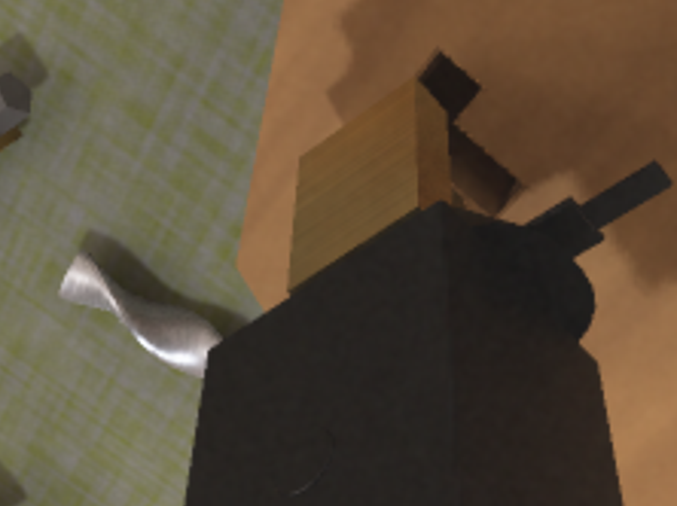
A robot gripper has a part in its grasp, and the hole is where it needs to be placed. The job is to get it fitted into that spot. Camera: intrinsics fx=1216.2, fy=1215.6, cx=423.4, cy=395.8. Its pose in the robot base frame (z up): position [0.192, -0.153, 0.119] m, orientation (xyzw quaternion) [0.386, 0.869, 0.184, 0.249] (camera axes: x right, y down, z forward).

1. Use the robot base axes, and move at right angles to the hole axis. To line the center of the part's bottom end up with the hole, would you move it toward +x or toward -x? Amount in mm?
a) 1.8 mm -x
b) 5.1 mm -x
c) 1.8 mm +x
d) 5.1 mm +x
a
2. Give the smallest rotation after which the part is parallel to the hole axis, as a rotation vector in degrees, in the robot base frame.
[22, 1, 0]
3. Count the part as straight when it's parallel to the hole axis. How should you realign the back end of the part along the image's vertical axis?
Tilt it up
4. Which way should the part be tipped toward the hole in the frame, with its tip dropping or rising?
dropping
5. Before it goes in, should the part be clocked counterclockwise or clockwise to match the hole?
counterclockwise
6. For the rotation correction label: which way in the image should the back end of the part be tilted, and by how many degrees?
Left, 18°
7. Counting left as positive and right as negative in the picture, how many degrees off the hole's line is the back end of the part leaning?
-18°
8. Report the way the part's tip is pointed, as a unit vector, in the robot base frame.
[0.01, -0.37, -0.93]
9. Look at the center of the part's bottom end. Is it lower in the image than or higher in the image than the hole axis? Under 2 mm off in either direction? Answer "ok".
ok
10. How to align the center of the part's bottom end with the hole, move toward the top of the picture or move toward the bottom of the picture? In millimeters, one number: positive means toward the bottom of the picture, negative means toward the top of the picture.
0.3
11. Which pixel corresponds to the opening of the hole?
(451, 155)
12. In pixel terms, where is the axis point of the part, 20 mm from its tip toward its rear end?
(404, 313)
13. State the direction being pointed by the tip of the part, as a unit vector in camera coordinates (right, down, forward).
[-0.02, -0.71, 0.71]
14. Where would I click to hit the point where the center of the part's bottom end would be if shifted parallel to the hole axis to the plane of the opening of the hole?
(414, 148)
